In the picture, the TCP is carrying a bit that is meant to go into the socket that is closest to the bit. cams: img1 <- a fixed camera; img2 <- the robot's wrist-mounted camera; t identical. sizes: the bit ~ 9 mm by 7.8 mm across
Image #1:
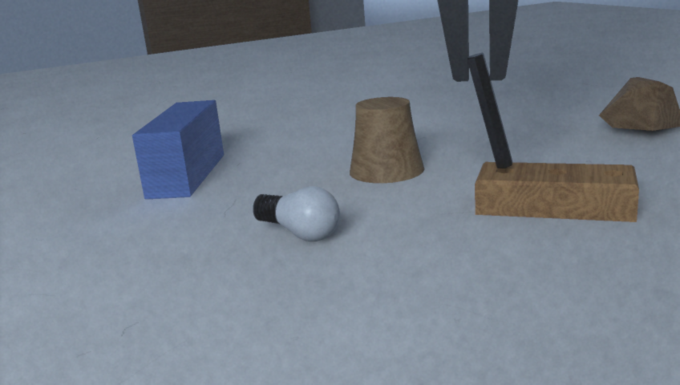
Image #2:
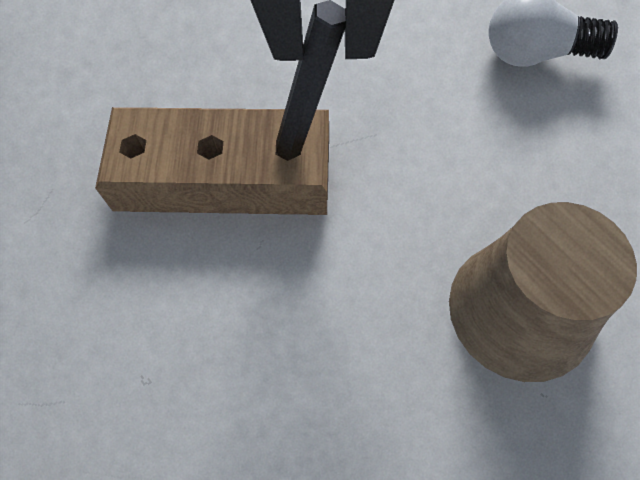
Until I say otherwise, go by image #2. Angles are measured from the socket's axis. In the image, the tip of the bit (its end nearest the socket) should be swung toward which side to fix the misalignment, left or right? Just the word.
right

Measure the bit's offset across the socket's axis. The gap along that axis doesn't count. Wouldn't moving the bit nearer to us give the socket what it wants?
No

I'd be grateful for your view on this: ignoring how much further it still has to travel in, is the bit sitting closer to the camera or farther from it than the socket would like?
closer
